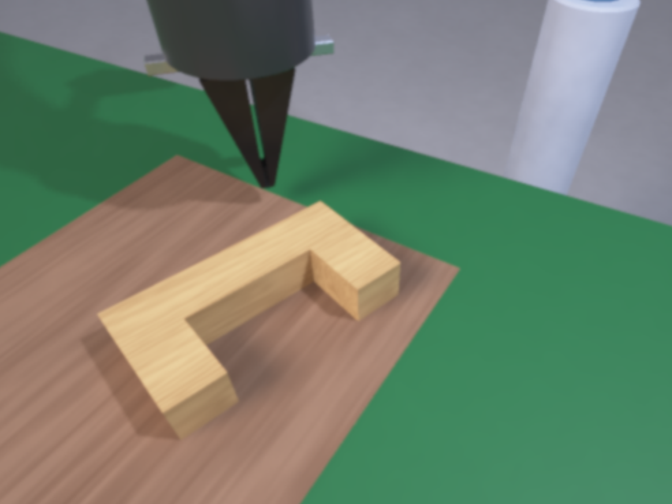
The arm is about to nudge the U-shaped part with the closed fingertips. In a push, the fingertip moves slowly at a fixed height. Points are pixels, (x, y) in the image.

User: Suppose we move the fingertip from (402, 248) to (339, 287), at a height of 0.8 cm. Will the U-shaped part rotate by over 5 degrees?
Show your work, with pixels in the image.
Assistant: In the image, it goes mostly left.
The center of mass is at (253, 296). Projected to the push's height, it's at (254, 300).
The push's line passes below the center of mass.
Pushing left, below the center of mass, turns it clockwise.
Answer: Yes.
